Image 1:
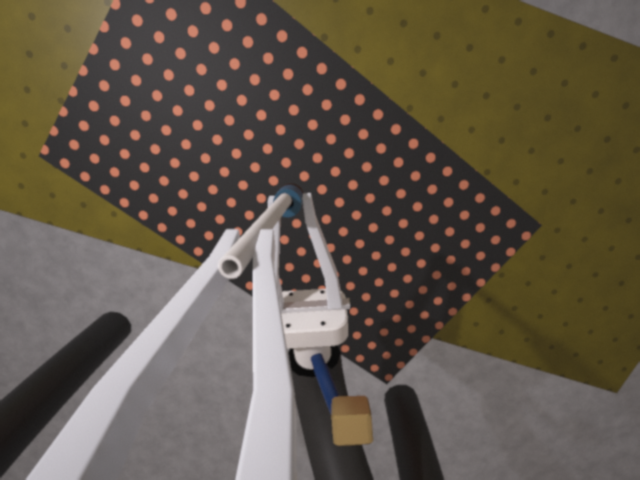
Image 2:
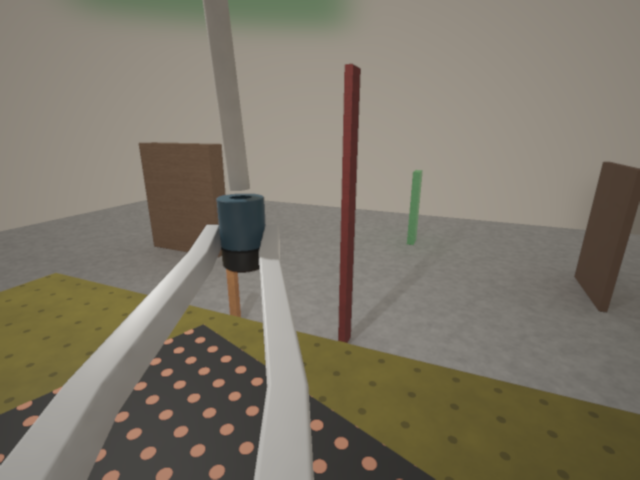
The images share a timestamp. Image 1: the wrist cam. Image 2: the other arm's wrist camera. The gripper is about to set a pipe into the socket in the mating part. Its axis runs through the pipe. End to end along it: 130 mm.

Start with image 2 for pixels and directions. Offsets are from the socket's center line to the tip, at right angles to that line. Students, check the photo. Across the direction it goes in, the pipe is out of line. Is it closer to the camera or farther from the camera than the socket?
Farther
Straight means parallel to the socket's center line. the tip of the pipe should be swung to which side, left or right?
left
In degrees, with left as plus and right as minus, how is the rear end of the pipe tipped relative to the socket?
+3°
